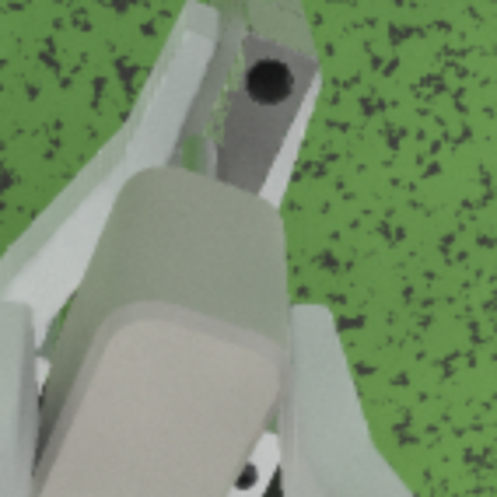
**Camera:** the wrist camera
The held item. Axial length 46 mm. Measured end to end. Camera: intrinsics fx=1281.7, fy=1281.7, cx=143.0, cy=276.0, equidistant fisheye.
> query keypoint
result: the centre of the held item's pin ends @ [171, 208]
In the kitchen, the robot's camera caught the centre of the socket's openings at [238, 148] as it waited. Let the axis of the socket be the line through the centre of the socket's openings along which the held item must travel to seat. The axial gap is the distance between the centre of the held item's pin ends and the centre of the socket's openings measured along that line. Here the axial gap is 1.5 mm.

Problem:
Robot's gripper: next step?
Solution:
Swing the held item's back end 7° toward the camera, pivoting on its tip. Move the held item 9 mm right and 8 mm toward the camera. Then push it straight in.
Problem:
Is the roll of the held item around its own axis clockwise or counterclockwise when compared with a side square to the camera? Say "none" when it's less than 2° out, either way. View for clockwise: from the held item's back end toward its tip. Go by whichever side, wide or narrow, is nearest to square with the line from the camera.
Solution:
clockwise
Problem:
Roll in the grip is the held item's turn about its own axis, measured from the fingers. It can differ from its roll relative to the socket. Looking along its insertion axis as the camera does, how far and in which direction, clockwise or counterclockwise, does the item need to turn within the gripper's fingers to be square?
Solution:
It needs to turn 21° counterclockwise in the fingers.
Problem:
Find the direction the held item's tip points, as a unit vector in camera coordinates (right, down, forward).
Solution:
[0.06, -0.56, 0.82]
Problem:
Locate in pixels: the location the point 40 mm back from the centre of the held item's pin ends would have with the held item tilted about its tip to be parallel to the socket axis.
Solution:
[164, 371]
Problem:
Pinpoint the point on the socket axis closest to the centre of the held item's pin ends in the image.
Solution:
[239, 152]
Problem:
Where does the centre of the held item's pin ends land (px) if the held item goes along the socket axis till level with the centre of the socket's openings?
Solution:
[171, 203]
